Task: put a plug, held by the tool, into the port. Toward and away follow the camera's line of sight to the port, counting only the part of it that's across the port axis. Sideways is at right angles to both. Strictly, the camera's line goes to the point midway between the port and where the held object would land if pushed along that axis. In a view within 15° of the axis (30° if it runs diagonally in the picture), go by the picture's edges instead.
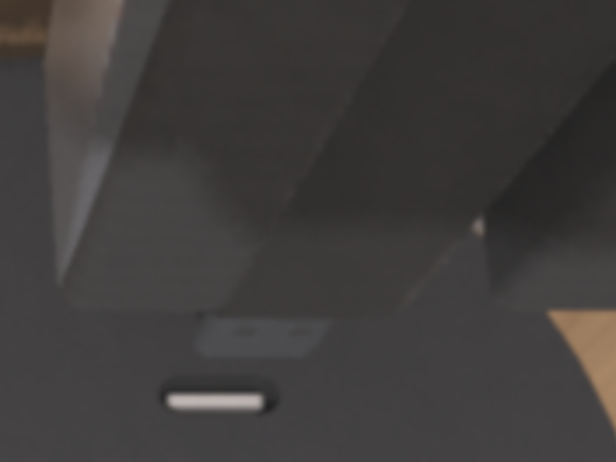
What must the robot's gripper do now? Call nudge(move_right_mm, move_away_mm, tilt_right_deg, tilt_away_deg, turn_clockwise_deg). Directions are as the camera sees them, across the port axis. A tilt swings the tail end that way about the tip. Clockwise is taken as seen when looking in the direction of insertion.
nudge(0.1, -0.2, 0, 0, 0)
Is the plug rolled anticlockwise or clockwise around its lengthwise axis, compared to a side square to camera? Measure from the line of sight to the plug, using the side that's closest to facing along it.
Anticlockwise
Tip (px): (252, 342)
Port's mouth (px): (219, 394)
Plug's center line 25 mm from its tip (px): (450, 45)
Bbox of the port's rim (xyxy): [158, 375, 280, 414]
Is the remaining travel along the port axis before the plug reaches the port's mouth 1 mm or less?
No
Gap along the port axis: 6.2 mm
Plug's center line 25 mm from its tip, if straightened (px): (450, 44)
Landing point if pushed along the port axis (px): (219, 392)
